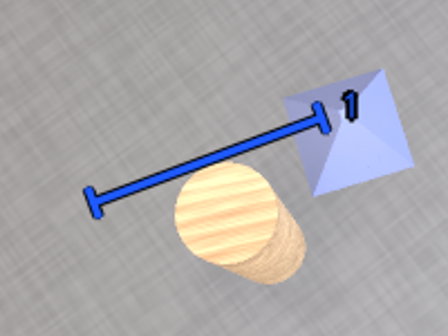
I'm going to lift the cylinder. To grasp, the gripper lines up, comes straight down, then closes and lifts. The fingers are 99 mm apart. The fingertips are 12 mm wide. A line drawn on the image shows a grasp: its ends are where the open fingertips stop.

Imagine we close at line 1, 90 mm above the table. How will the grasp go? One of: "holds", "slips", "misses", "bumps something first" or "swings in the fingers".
misses
